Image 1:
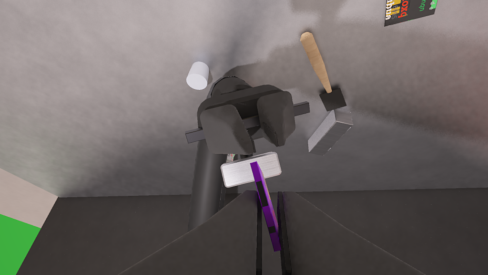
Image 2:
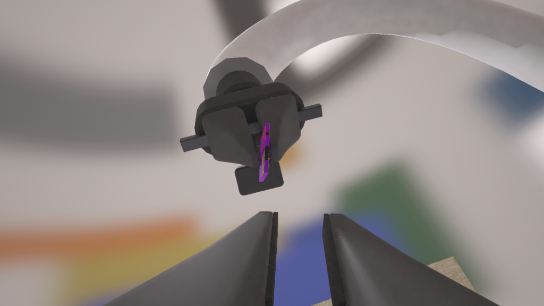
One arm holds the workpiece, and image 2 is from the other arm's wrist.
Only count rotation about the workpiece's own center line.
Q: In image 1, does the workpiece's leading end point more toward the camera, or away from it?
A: away

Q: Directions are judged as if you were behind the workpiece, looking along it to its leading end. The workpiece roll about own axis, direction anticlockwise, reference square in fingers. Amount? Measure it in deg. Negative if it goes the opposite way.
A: 17

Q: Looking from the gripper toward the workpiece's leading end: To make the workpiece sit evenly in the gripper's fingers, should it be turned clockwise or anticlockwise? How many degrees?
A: 17° clockwise

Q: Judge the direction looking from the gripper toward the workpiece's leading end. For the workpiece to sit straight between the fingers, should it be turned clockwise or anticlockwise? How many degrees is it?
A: 17° clockwise
